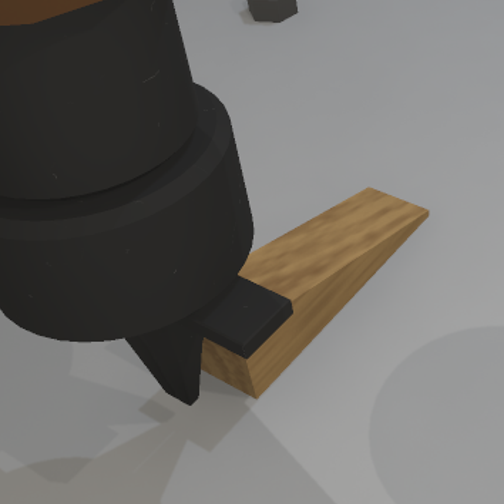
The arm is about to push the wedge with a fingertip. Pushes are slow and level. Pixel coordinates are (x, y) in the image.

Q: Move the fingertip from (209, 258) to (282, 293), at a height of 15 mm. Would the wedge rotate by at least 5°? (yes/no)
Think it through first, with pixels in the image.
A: In the image, it goes mostly right.
The center of mass is at (291, 287). Projected to the push's height, it's at (289, 280).
The push's line passes below the center of mass.
Pushing right, below the center of mass, turns it counterclockwise.
Answer: yes
